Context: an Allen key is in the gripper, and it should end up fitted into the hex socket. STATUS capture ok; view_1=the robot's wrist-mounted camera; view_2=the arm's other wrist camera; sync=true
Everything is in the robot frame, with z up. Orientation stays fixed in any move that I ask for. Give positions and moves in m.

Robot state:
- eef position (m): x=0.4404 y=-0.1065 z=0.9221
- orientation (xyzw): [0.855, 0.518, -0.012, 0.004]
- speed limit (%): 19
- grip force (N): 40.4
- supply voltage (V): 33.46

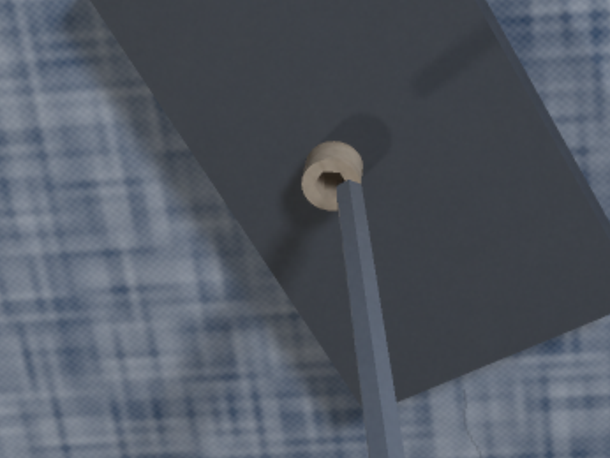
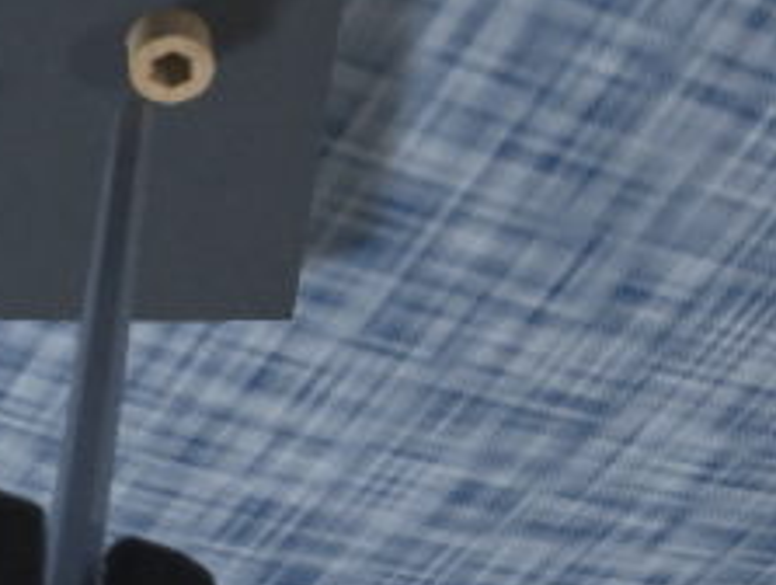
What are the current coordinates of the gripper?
x=0.4404 y=-0.1065 z=0.9221
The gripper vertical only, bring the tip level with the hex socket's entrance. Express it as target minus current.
x=0.0000 y=0.0000 z=-0.0050
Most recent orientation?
[0.855, 0.518, -0.012, 0.004]
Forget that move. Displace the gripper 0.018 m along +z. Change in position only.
x=0.0000 y=0.0000 z=0.0180
